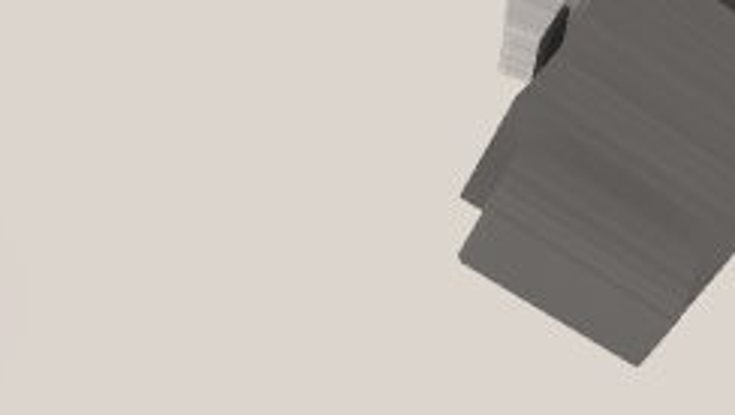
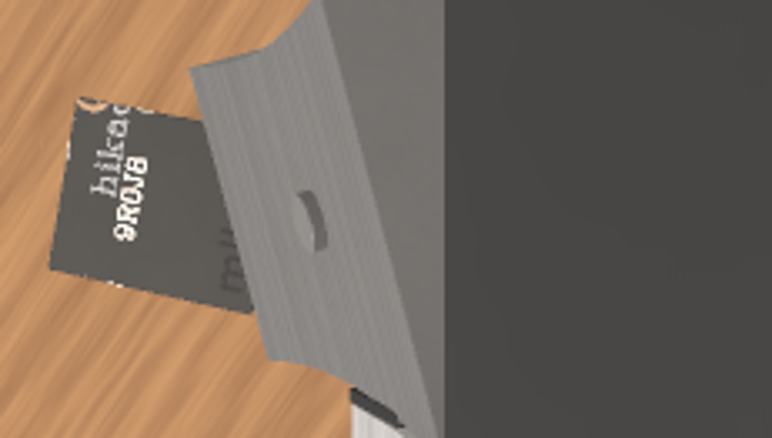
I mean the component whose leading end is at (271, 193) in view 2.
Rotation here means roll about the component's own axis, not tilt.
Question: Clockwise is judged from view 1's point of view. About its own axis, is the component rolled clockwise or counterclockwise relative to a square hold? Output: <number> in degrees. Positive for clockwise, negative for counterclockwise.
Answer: 15

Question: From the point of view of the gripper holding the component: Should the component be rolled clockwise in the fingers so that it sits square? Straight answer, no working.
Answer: Yes
